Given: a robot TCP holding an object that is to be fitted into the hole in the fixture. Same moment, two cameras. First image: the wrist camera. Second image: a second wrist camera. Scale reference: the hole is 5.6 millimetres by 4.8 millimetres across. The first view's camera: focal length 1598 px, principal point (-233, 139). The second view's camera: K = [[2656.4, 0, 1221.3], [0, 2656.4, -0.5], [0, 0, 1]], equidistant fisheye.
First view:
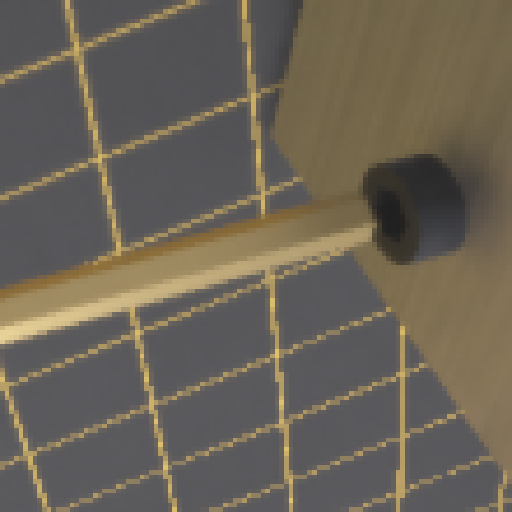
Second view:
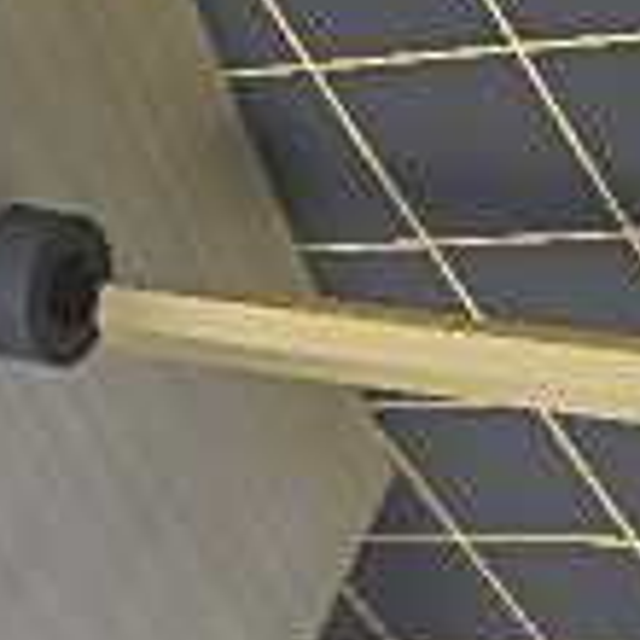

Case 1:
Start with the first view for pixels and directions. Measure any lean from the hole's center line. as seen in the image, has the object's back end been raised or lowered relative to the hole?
it's been lowered.

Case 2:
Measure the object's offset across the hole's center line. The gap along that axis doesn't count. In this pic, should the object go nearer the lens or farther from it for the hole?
Farther

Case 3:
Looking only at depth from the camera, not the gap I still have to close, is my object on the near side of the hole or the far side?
It's on the near side.

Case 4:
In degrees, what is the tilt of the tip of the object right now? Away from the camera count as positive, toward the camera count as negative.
-2°
